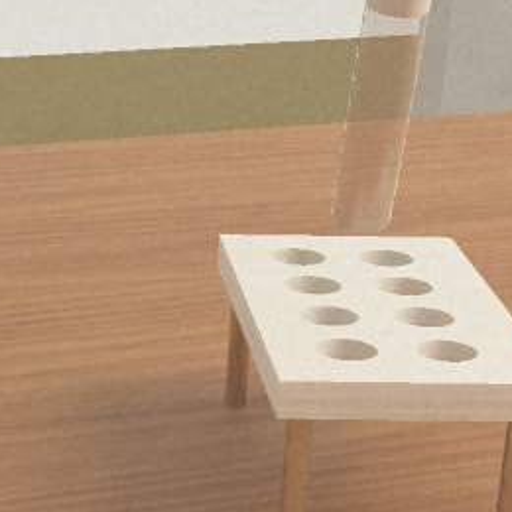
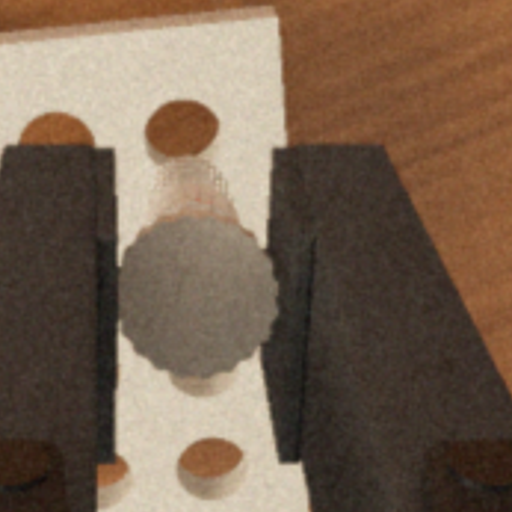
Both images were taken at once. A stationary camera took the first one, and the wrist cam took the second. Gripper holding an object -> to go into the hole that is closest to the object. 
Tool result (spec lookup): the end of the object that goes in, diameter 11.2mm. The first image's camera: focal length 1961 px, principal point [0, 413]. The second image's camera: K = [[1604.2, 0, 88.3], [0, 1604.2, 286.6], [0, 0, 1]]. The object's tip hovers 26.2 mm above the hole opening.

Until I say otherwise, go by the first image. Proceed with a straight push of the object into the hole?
Not yet. Tilt the object's tail end 4 degrees left and 14 degrees farther from the camera, pivoting on its tip. Then guide it straight in.
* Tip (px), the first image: [359, 219]
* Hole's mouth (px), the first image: [346, 349]
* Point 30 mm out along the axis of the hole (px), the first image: [360, 200]
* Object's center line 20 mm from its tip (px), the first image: [376, 125]
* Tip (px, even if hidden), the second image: [188, 195]
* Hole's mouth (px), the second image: [183, 137]
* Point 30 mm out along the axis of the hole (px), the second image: [191, 204]
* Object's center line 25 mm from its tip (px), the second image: [189, 214]
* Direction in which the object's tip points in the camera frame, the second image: [0.06, -0.15, 0.99]
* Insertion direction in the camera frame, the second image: [0.02, -0.39, 0.92]
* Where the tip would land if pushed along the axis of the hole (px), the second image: [181, 136]
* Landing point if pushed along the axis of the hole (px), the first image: [347, 349]
